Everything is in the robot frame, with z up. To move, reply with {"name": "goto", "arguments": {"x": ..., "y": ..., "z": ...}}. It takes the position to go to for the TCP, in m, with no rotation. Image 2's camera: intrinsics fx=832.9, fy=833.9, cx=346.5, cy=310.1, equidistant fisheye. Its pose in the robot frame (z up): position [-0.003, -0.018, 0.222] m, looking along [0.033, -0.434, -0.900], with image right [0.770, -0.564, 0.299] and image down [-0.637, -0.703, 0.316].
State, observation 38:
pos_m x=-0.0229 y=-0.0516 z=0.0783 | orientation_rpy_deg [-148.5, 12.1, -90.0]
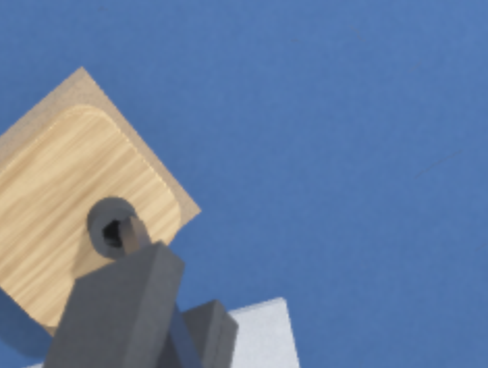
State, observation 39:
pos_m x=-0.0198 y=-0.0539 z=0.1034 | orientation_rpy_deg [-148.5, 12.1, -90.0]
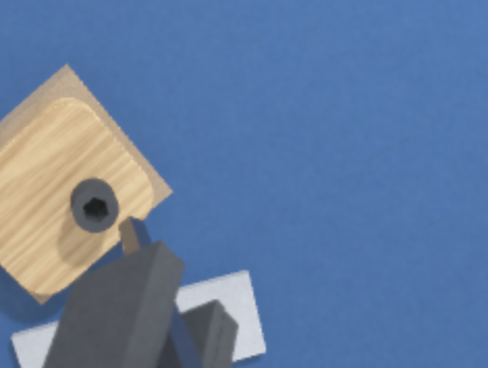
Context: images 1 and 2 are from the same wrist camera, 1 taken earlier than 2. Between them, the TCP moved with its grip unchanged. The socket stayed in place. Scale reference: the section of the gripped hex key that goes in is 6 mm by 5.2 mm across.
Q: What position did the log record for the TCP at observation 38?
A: x=-0.0229 y=-0.0516 z=0.0783
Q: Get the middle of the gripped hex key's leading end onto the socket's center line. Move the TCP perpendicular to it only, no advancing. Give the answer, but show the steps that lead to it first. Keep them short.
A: Now at x=-0.0198 y=-0.0539 z=0.1034
Move by x=-0.0062 y=-0.0003 z=0.0000
x: -0.0198 - 0.0062 = -0.0260
y: -0.0539 - 0.0003 = -0.0542
z: 0.1034 + 0.0000 = 0.1034
Answer: {"name": "goto", "arguments": {"x": -0.0260, "y": -0.0542, "z": 0.1034}}
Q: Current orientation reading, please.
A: [-148.5, 12.1, -90.0]
